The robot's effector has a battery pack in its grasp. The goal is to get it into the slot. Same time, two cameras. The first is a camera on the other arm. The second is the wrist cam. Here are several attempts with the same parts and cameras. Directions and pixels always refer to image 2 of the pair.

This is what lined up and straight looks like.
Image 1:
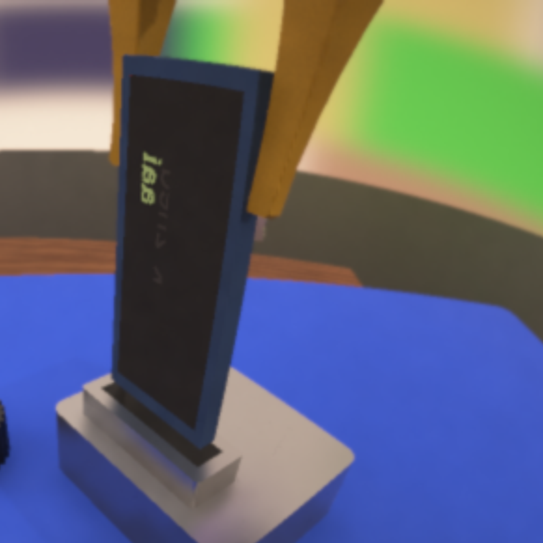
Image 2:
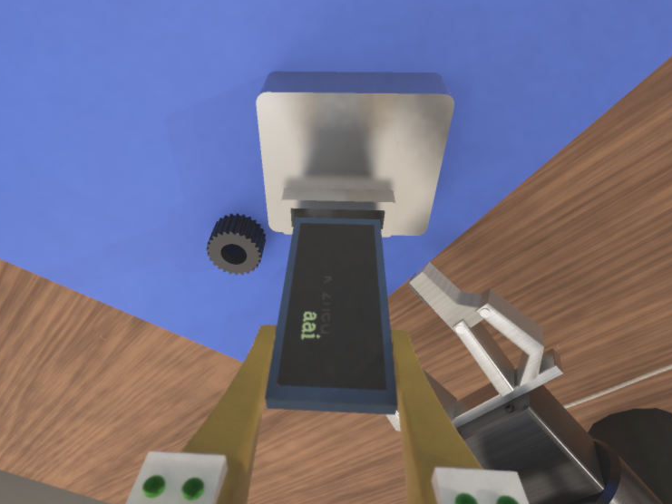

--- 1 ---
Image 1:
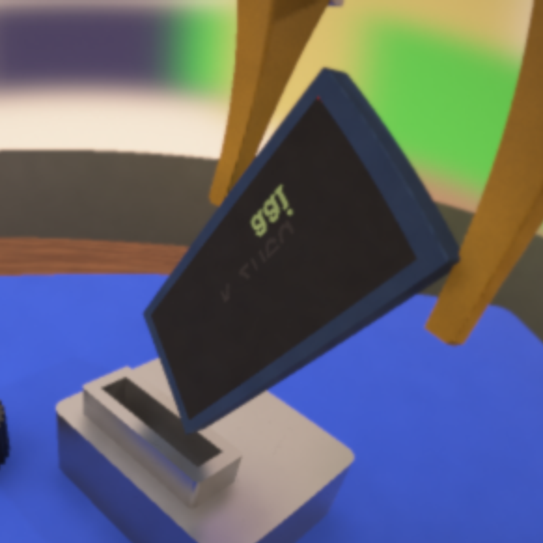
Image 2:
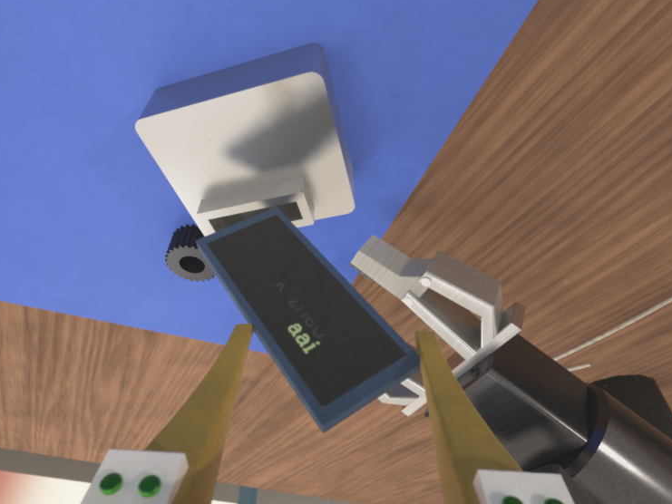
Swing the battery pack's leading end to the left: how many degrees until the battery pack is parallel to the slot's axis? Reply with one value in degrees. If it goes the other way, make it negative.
-33
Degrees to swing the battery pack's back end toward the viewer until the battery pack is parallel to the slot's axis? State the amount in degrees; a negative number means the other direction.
-12
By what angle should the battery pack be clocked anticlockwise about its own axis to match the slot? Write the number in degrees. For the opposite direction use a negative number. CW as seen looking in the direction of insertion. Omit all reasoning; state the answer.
15
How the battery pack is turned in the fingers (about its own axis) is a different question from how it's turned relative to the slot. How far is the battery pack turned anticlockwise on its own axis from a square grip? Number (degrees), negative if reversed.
0

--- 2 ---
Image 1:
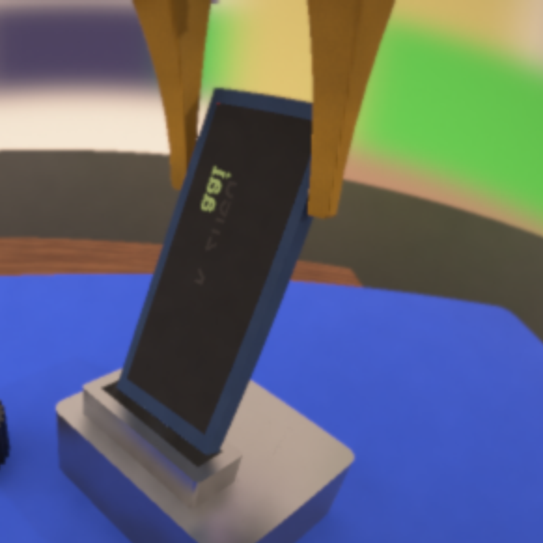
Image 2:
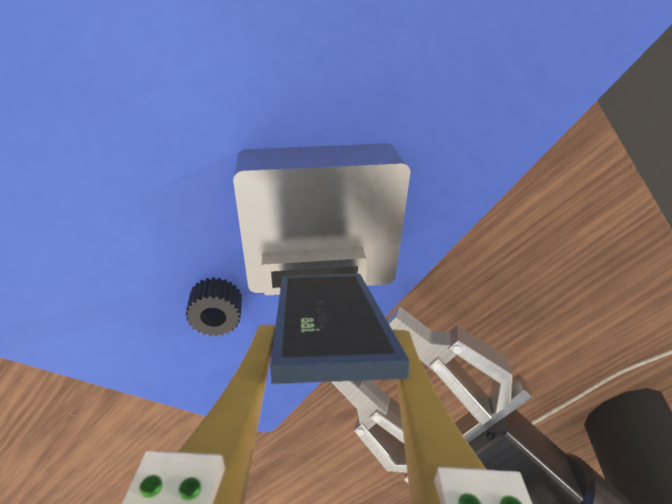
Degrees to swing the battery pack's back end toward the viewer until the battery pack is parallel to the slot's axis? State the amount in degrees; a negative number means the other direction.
-21
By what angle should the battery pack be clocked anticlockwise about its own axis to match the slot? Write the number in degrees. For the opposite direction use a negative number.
1
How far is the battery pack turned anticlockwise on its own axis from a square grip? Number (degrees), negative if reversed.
2

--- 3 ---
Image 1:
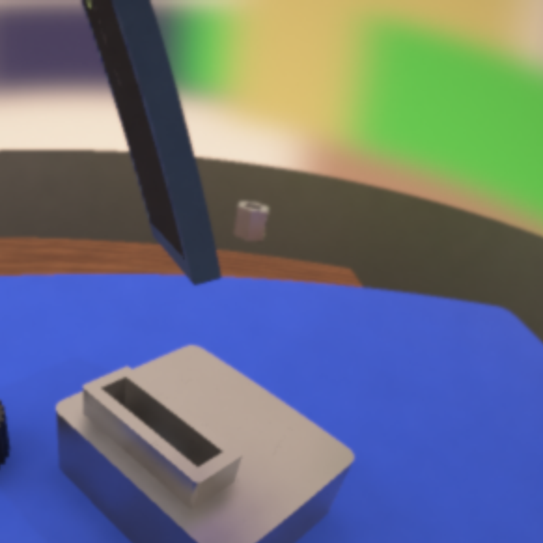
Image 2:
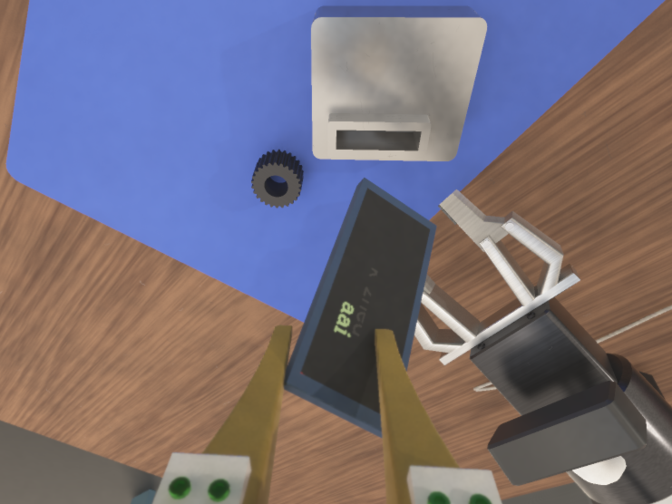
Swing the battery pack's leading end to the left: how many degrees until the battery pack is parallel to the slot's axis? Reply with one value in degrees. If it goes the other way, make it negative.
17
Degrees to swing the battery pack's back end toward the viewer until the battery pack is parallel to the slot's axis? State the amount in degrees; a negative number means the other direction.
7
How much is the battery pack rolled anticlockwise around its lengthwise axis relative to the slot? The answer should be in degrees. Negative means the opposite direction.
-30
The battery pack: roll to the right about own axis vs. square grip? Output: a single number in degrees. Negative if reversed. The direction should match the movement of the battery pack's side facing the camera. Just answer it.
29

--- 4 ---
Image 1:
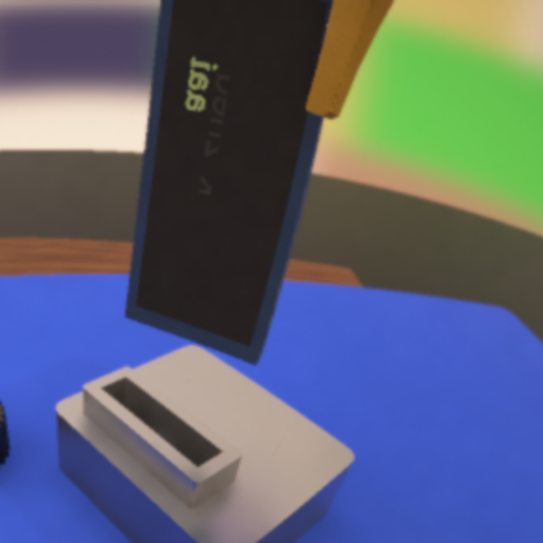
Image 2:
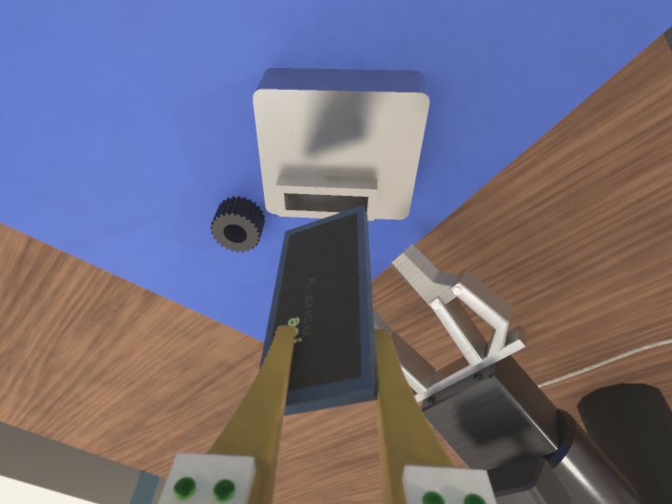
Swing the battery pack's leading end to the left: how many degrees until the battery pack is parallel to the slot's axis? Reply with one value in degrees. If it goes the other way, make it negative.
-2
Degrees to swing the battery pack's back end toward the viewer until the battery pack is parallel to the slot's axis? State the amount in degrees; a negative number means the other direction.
-3
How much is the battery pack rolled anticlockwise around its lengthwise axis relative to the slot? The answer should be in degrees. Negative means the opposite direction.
23
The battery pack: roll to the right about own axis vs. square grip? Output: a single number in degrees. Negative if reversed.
-23

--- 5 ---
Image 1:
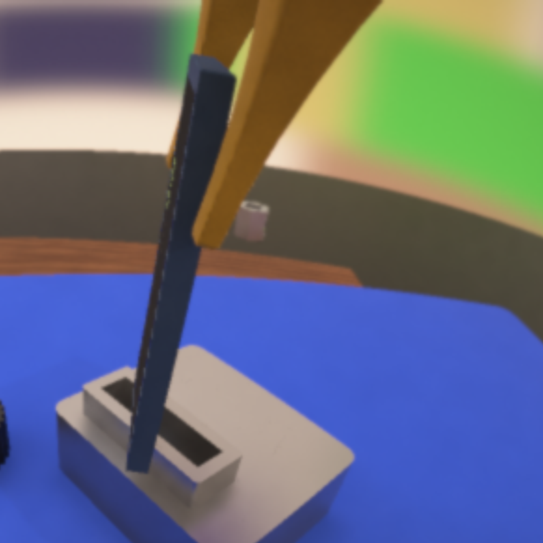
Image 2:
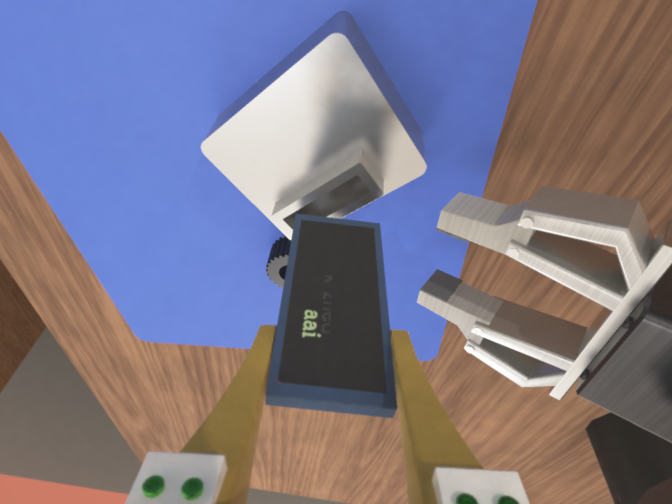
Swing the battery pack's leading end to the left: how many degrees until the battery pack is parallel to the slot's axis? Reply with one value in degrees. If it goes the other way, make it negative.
-3
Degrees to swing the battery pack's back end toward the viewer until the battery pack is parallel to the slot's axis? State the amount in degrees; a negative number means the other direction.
-5
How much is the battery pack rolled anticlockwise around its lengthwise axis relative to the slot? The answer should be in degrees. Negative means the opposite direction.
-43
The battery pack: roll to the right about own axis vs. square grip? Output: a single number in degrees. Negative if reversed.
6
